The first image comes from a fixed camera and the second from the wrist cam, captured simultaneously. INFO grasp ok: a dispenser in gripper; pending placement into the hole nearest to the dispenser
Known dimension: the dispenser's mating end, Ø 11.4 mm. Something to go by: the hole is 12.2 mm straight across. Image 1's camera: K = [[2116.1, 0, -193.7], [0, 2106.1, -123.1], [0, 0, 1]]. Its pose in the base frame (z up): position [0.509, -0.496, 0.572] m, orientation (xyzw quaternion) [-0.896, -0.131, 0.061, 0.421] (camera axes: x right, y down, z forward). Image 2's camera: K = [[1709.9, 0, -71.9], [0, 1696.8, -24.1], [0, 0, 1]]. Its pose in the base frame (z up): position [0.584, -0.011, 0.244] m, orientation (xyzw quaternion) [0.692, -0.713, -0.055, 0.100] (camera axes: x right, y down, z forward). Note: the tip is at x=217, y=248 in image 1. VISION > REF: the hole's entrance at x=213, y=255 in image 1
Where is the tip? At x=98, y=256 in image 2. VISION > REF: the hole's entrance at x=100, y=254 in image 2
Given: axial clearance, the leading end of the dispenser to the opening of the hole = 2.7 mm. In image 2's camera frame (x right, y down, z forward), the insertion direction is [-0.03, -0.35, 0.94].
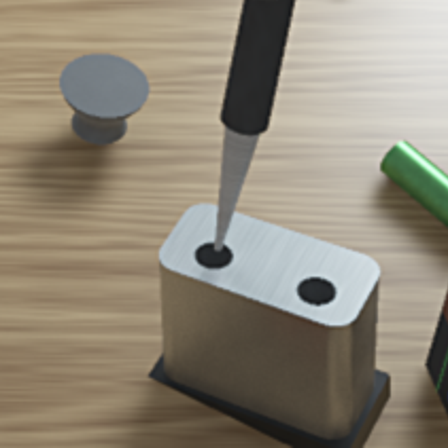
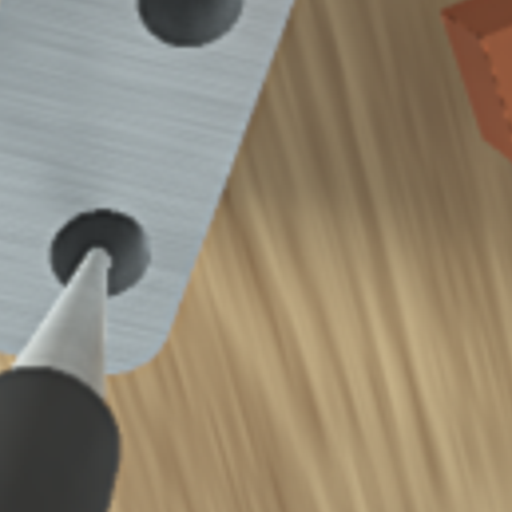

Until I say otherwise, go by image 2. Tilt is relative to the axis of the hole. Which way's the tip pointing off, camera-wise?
Away from the camera.

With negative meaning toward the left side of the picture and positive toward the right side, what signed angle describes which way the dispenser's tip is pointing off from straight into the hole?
+11°

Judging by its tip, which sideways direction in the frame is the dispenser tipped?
Right

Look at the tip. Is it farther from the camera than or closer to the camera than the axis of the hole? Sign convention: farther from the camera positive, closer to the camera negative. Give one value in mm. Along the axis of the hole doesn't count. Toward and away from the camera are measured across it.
-1.3
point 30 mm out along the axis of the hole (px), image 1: x=212, y=186
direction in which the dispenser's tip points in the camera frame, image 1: [-0.09, 0.91, 0.41]
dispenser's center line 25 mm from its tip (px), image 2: x=70, y=344
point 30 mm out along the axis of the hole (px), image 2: x=136, y=400
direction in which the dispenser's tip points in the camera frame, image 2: [0.21, -0.20, 0.96]
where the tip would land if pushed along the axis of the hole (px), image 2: x=95, y=245
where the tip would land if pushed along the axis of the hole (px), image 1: x=217, y=254
